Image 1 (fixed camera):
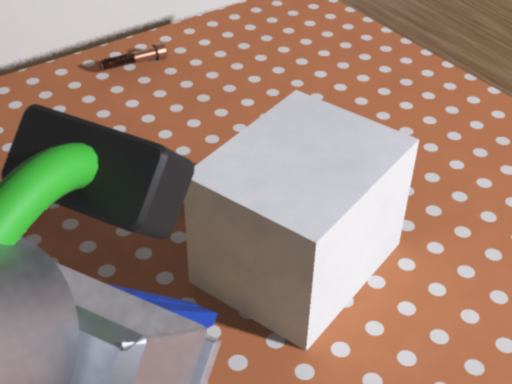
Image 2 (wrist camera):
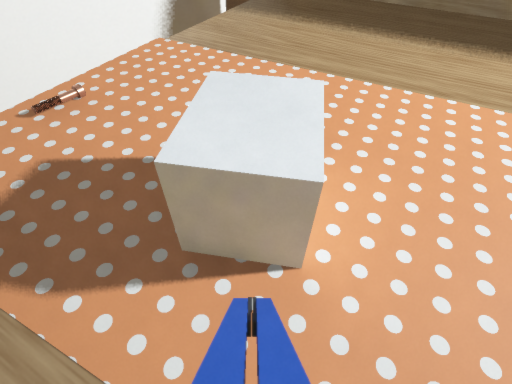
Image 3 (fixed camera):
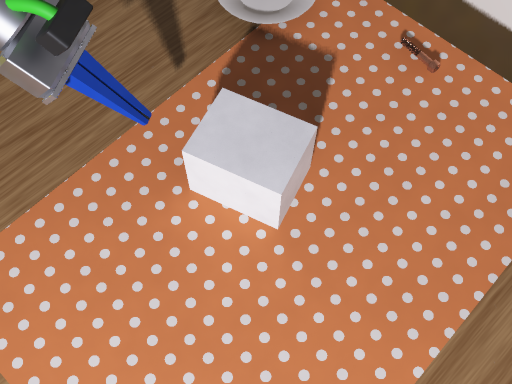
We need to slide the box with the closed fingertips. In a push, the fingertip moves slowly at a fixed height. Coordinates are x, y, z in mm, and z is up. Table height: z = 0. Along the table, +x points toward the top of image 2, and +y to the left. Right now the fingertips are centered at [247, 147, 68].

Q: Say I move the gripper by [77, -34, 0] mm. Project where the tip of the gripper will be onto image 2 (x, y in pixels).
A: [311, 175]

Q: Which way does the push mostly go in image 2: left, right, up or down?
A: up

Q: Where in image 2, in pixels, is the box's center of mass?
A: [253, 164]

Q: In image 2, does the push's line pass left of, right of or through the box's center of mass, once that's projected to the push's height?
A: Right of it

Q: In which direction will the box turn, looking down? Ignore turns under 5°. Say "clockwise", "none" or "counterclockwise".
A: counterclockwise

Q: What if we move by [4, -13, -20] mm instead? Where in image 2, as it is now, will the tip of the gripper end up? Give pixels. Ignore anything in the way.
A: [279, 311]

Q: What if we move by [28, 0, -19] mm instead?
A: [252, 265]
